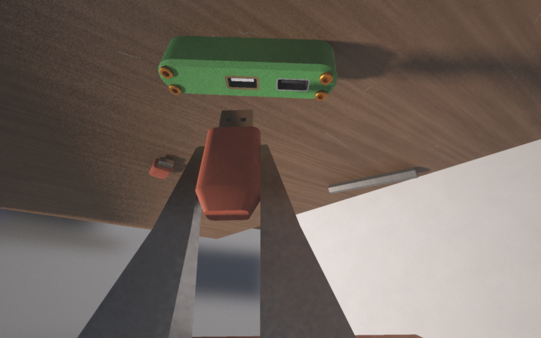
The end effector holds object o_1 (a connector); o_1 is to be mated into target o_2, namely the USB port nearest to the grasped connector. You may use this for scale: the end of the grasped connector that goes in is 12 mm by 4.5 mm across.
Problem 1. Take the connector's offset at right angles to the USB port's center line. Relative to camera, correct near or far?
Far
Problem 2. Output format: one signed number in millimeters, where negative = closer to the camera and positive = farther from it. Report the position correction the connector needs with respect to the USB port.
1
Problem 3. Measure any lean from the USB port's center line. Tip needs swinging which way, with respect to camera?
Toward the camera.
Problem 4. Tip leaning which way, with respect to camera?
Away from the camera.
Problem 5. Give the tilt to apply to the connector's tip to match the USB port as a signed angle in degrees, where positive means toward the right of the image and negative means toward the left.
+3°
